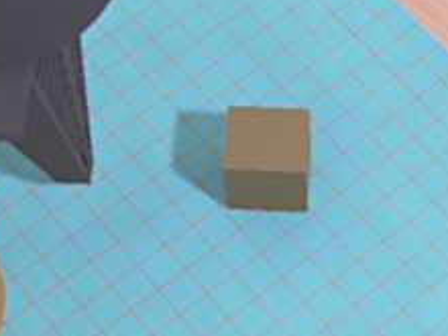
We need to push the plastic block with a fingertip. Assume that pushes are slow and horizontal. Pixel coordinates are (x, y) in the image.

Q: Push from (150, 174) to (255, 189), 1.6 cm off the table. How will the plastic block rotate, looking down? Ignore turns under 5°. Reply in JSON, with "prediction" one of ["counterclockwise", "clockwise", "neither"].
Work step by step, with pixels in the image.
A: In the image, it goes mostly right.
The center of mass is at (268, 160).
The push's line passes below the center of mass.
Pushing right, below the center of mass, turns it counterclockwise.
Answer: {"prediction": "counterclockwise"}
